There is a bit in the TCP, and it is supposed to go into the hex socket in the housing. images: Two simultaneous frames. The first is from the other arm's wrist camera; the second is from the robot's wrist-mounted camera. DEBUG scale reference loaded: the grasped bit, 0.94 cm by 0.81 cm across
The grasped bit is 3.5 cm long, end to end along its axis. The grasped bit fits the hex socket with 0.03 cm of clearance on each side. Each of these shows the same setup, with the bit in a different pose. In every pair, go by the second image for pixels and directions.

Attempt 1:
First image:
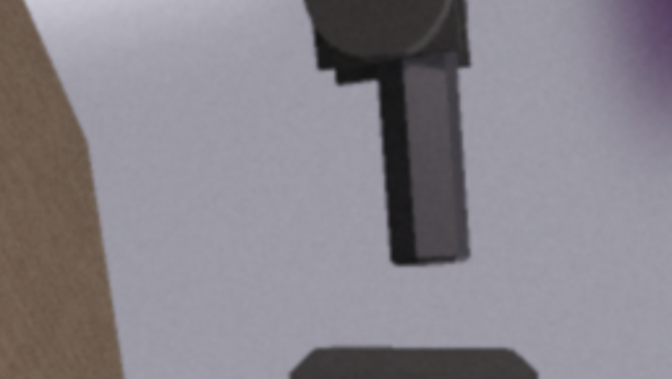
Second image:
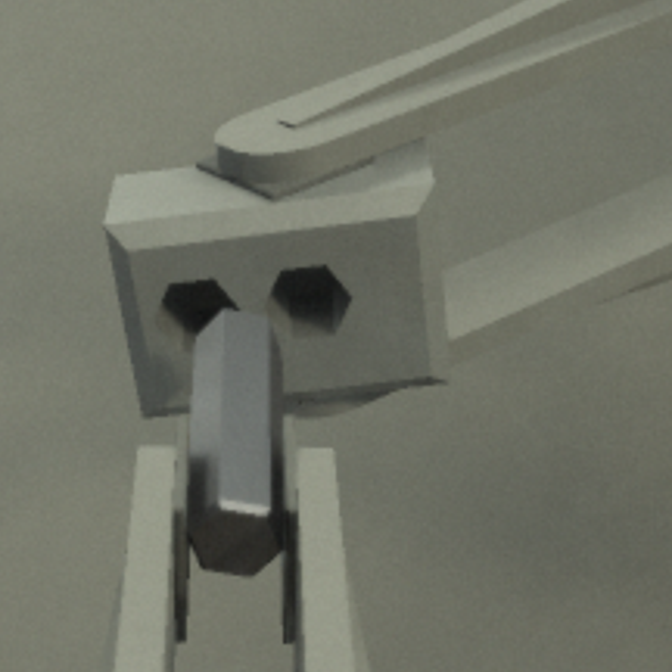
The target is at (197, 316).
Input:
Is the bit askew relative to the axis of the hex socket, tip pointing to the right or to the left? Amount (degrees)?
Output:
Left, 1°

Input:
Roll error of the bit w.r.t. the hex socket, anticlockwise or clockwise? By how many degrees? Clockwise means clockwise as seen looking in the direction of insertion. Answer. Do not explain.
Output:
Clockwise, 20°

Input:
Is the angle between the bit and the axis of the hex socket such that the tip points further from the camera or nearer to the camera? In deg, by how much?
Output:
Nearer, 4°

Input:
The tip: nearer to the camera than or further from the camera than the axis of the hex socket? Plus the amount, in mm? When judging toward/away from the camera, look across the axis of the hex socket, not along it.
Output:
Nearer, 1.9 mm
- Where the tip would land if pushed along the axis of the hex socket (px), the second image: (240, 304)

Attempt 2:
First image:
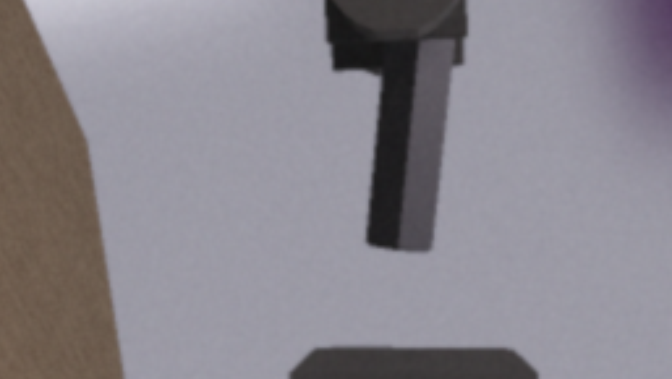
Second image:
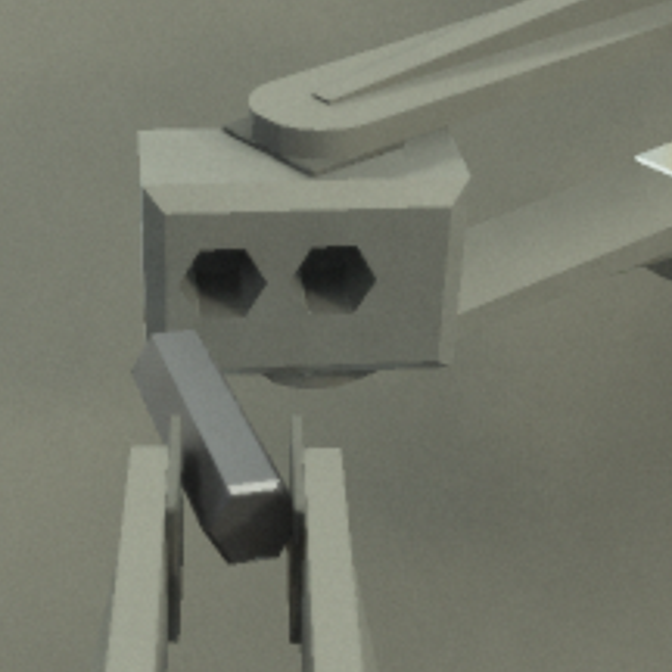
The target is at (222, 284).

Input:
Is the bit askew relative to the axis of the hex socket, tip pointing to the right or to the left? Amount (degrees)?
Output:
Left, 10°

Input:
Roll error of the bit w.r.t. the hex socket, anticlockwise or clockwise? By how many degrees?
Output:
0°

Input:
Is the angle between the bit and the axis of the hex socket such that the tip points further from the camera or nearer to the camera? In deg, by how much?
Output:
Further, 5°

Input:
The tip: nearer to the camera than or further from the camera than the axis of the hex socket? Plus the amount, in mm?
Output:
Further, 2.4 mm
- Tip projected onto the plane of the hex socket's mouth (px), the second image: (167, 309)

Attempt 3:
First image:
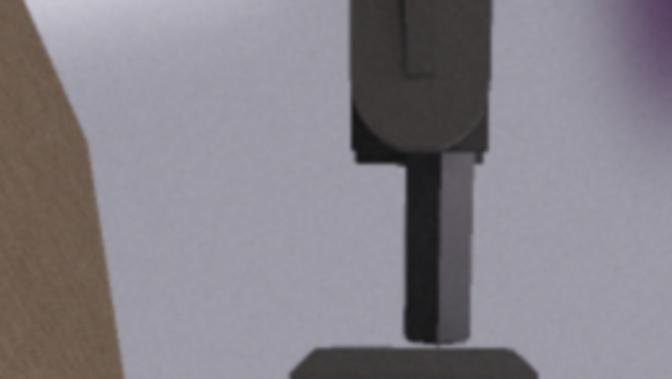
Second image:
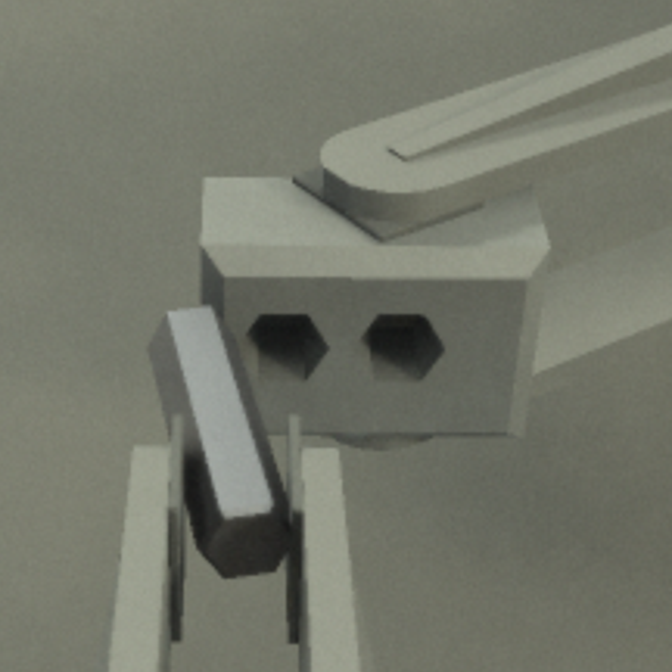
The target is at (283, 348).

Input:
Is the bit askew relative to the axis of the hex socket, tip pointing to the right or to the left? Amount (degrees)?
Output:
Left, 10°

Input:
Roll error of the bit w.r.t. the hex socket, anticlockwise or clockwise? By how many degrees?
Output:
Anticlockwise, 2°

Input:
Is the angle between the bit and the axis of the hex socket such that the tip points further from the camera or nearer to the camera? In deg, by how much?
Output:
Further, 1°

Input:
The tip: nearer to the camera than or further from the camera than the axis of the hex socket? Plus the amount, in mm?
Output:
Nearer, 1.7 mm
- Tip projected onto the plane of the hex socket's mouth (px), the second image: (190, 334)

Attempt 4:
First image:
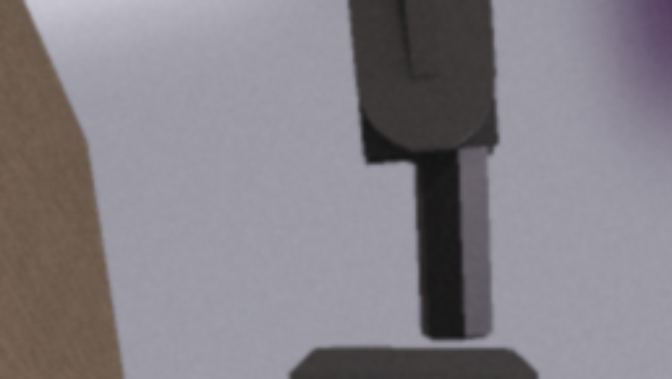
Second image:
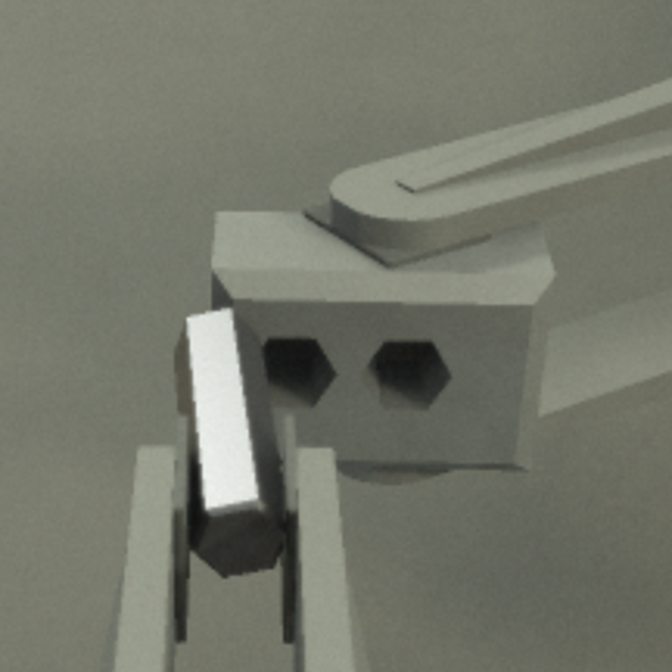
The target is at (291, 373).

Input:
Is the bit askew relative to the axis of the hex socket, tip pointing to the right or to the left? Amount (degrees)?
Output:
Left, 6°

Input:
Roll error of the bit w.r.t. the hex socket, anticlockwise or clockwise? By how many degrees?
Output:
Anticlockwise, 12°

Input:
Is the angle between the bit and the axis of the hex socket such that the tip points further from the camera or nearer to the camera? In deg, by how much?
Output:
Nearer, 2°

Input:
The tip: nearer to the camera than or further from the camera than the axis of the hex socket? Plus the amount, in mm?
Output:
Nearer, 4.0 mm
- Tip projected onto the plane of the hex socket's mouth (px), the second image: (216, 337)

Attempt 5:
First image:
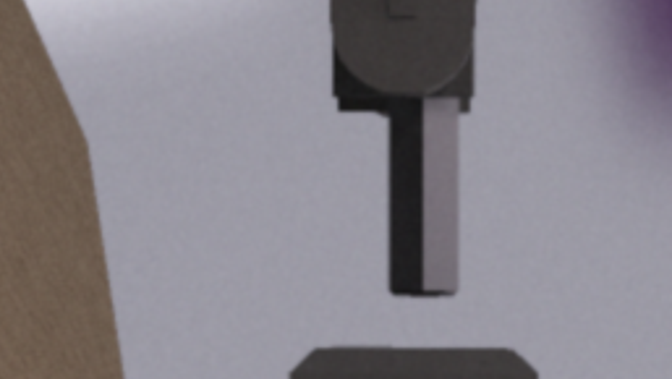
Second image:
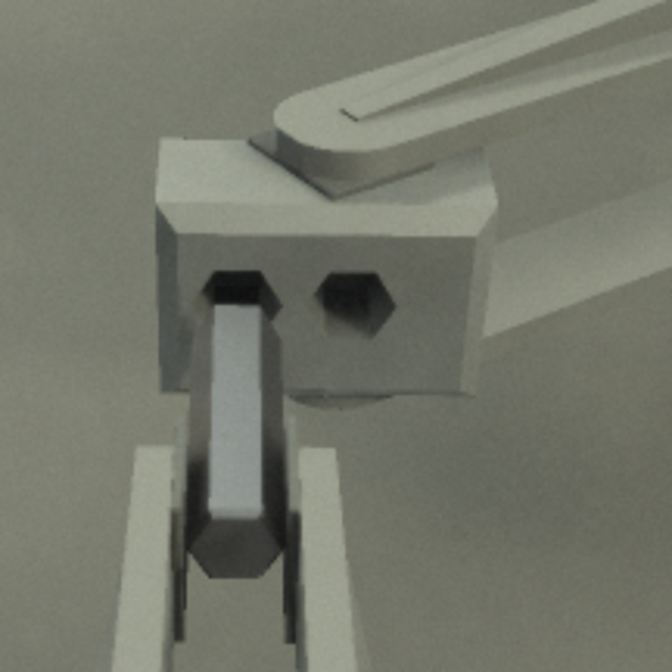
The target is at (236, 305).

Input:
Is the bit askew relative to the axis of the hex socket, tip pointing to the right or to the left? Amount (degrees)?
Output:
0°

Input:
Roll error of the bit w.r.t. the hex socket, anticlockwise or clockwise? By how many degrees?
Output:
0°

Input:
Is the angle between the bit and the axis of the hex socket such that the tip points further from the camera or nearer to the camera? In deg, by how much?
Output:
0°

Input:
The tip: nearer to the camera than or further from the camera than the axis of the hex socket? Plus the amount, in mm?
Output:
0.0 mm
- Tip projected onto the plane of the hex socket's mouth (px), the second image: (236, 305)
